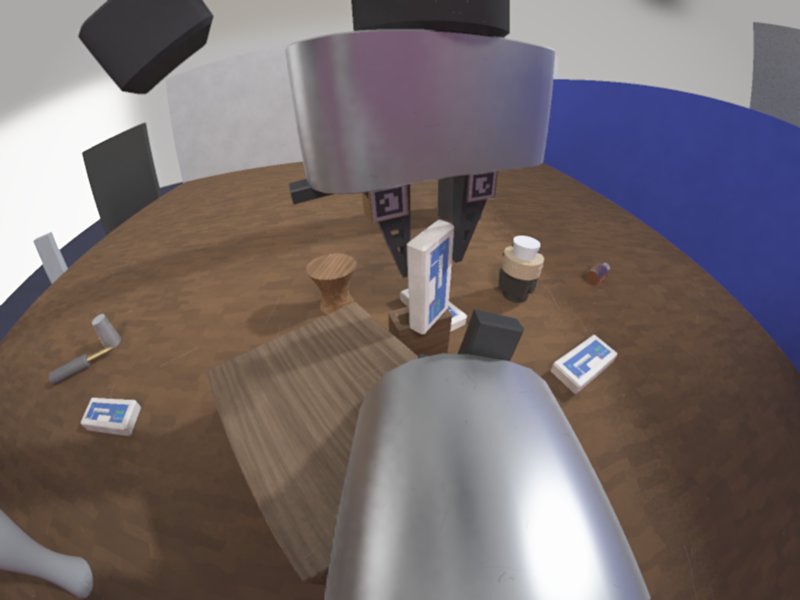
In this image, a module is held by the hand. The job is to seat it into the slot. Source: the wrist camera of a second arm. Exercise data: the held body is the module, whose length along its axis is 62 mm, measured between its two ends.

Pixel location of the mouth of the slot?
[420, 313]
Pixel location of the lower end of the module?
[429, 318]
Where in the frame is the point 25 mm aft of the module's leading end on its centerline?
[430, 288]
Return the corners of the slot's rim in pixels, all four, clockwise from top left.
[396, 314], [436, 303], [444, 313], [402, 324]
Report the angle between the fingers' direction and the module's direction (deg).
0
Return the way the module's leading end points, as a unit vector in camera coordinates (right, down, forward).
[0.04, 0.72, 0.69]
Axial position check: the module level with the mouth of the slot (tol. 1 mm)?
No
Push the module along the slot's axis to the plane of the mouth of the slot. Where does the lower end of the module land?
[429, 323]
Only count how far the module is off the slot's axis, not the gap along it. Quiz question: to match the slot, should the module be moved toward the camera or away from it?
Away from it
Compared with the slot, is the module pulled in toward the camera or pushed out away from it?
Pulled in
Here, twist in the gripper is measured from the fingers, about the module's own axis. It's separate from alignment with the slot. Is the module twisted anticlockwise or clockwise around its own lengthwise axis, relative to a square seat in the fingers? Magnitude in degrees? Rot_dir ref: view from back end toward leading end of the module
30° anticlockwise
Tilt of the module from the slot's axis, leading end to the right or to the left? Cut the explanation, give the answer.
Right
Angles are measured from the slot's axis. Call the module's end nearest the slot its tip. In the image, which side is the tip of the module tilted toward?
Right
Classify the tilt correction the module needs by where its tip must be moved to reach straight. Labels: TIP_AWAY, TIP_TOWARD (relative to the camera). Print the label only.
TIP_TOWARD
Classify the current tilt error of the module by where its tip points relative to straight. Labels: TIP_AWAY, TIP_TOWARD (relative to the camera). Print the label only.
TIP_AWAY
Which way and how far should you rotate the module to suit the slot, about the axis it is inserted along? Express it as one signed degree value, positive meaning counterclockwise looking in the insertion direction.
-30°
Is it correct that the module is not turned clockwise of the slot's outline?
Yes
